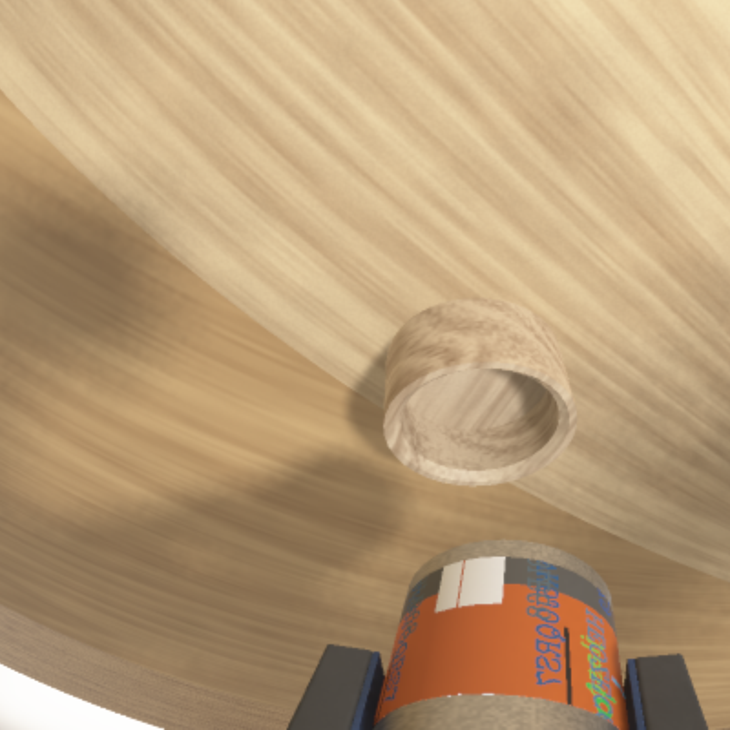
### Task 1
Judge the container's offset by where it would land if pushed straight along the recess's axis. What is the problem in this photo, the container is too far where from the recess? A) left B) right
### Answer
B

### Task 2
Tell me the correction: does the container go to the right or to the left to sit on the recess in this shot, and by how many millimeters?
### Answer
To the left, 0.9 millimeters

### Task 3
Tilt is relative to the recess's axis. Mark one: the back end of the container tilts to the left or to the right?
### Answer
left

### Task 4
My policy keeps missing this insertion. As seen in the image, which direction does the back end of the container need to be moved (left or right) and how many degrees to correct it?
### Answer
Right, 7.7 degrees

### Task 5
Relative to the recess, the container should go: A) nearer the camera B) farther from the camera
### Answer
B

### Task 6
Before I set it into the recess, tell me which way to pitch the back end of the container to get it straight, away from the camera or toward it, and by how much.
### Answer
Away from the camera by 18.7°

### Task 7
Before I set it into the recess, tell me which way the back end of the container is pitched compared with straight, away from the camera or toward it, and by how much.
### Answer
Toward the camera by 18.7°

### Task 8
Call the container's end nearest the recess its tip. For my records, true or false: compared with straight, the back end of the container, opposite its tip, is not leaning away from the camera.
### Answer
True
